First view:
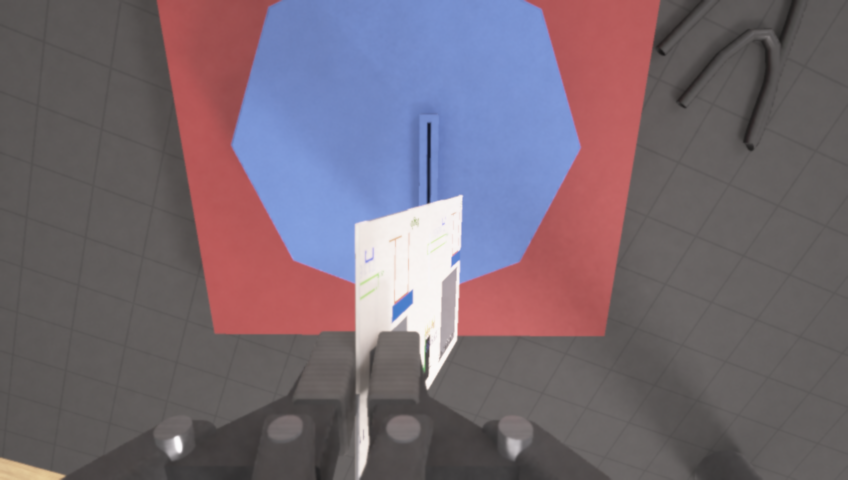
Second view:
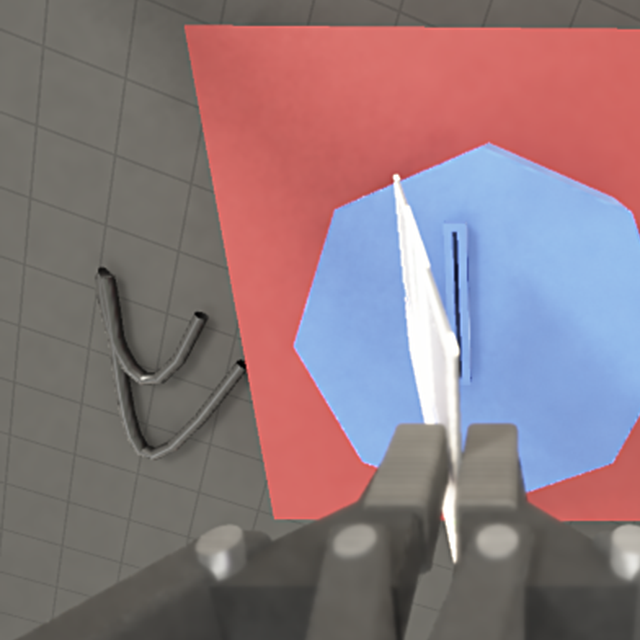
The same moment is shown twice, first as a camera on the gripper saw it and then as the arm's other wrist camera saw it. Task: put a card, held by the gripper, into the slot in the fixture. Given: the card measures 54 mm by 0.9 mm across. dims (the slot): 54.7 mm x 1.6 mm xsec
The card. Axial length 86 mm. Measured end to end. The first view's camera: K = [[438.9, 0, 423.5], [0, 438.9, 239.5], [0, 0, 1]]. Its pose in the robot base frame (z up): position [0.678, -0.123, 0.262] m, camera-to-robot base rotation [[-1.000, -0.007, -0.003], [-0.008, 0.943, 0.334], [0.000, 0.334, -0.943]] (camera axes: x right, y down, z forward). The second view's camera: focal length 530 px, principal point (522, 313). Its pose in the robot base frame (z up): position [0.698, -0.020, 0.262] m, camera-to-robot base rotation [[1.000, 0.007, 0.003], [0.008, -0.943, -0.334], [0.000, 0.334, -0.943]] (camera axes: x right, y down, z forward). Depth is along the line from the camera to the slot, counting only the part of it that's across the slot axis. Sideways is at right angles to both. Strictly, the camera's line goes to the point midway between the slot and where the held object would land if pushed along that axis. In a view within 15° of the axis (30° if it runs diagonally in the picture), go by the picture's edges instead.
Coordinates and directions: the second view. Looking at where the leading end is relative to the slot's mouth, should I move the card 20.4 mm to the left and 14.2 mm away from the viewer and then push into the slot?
Not yet. That move goes the wrong way. Swing the card's back end 19° to the left, pivoting on its leading end. Move the card 20.4 mm to the right and 14.2 mm away from the viewer. Then push it straight in.
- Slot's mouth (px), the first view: (428, 190)
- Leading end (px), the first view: (458, 269)
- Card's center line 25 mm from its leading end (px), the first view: (441, 286)
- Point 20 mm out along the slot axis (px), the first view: (428, 202)
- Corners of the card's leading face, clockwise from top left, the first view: (459, 199), (462, 199), (456, 336), (454, 335)
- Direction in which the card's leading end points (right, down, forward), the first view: [0.29, -0.15, 0.95]
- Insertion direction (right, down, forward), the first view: [0.00, -0.33, 0.94]
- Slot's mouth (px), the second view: (457, 308)
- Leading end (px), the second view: (404, 269)
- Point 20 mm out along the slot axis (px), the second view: (450, 329)
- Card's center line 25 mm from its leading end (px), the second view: (414, 310)
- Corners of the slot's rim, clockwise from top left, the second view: (452, 234), (457, 234), (462, 376), (457, 376)
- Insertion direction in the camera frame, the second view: [0.00, -0.33, 0.94]
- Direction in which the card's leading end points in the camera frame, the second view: [-0.29, -0.48, 0.83]
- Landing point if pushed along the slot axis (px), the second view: (423, 246)
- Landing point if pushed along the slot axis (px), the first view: (453, 241)
